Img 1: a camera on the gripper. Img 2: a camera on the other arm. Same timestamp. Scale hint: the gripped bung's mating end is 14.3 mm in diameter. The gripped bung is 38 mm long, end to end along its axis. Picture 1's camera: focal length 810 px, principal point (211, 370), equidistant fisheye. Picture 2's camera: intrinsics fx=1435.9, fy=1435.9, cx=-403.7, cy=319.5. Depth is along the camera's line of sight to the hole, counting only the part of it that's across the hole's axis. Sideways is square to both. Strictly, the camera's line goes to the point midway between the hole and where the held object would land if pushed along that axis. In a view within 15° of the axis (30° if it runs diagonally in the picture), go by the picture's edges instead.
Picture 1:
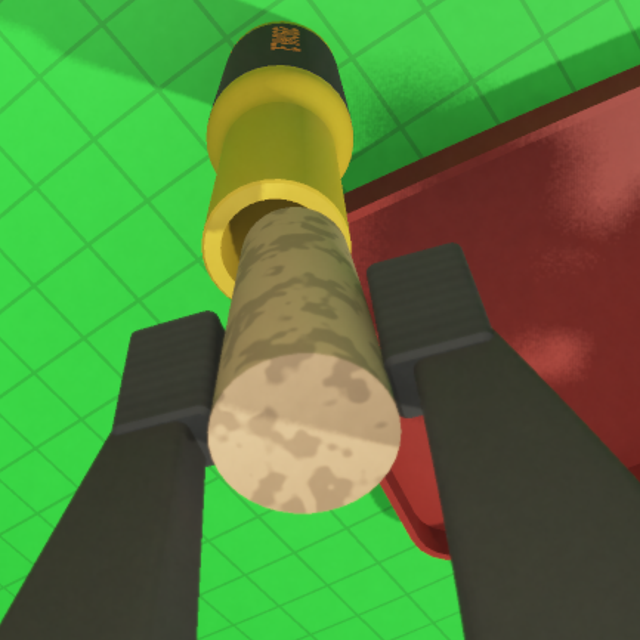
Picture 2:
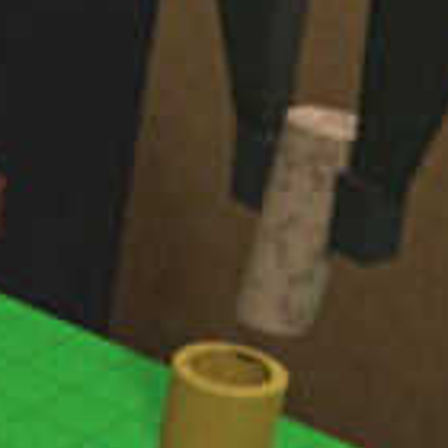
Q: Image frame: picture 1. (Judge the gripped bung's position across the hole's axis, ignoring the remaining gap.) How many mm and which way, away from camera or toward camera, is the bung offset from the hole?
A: 4.7 mm toward the camera.
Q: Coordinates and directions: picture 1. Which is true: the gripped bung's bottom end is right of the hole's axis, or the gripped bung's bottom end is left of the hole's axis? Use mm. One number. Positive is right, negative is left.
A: 2.4
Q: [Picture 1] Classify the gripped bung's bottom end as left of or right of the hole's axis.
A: right
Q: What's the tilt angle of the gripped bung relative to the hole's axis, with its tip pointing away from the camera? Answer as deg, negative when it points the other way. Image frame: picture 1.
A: 4.6
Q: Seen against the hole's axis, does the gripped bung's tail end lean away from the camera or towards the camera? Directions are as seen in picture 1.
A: towards
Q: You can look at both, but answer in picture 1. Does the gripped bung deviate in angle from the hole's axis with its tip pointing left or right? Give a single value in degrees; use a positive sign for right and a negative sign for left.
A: -0.9
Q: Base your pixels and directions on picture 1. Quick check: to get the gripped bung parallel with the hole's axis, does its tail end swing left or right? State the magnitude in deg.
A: 0.9° left
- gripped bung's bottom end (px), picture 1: (295, 258)
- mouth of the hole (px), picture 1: (276, 250)
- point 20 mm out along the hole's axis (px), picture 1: (273, 326)
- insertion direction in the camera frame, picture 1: [0.09, -0.56, 0.82]
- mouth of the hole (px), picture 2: (229, 367)
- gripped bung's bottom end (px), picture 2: (271, 317)
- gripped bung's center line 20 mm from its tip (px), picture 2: (303, 219)
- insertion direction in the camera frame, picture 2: [0.02, 0.89, 0.46]
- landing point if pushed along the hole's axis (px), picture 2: (259, 373)
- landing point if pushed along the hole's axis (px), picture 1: (294, 219)
